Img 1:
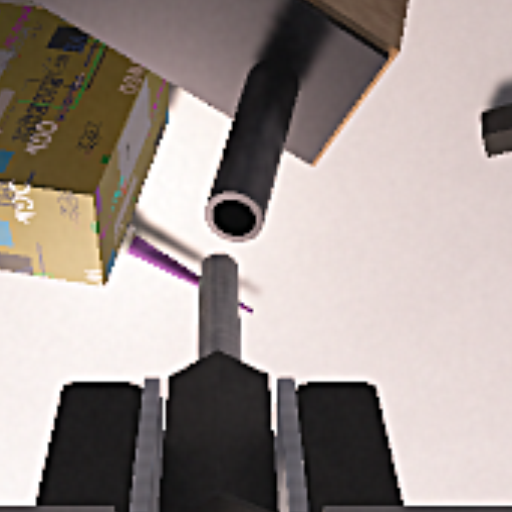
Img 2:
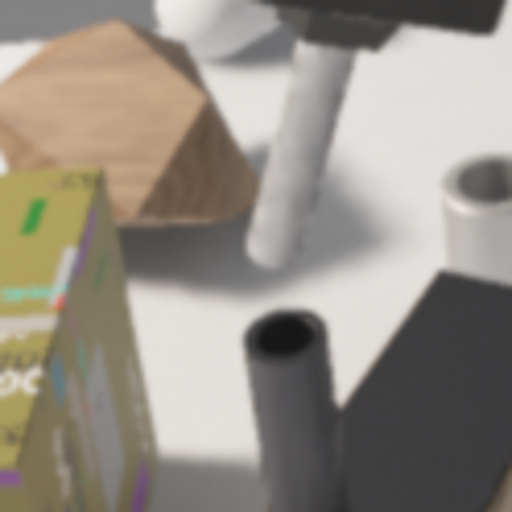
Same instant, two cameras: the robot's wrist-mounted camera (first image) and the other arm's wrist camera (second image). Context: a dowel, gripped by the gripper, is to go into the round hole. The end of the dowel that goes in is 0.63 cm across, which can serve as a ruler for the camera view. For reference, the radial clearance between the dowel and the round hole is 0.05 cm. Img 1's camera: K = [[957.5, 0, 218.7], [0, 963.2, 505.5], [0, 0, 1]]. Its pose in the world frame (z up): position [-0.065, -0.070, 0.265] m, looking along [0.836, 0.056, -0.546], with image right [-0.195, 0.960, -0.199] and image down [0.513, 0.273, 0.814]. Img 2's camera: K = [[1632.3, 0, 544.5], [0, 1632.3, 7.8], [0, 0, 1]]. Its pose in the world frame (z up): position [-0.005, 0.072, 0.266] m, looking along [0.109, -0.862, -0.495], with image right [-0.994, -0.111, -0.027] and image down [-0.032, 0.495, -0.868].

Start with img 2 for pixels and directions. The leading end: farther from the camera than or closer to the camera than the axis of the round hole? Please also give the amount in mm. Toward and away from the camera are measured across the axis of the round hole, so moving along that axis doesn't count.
0 mm

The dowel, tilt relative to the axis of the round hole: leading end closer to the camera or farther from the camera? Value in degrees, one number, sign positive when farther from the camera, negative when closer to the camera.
14

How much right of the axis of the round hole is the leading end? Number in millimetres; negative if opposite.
0

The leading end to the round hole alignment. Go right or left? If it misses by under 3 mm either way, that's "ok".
ok

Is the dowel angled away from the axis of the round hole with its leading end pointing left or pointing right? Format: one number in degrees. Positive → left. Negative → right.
15

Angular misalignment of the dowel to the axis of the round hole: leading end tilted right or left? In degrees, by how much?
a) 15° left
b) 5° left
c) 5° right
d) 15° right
a

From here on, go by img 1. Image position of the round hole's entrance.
[233, 218]

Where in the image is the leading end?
[219, 268]

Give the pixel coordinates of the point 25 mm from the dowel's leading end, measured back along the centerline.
[219, 347]

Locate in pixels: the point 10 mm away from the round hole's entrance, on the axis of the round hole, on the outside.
[222, 258]

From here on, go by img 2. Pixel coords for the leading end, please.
[273, 253]

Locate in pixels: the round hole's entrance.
[285, 335]

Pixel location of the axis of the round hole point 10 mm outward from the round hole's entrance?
[276, 268]

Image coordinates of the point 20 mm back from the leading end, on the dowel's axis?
[305, 132]

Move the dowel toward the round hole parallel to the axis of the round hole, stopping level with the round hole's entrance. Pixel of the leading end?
[284, 335]

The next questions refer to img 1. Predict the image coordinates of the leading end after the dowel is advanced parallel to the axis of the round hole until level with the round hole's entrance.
[233, 218]

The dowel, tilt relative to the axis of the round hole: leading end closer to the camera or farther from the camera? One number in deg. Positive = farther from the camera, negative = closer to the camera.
19

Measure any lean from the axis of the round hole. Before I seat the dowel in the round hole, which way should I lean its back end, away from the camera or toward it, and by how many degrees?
Away from the camera, by 19 degrees.

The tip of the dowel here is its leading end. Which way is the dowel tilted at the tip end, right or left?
Left

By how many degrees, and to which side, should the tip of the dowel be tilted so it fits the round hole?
7° to the right
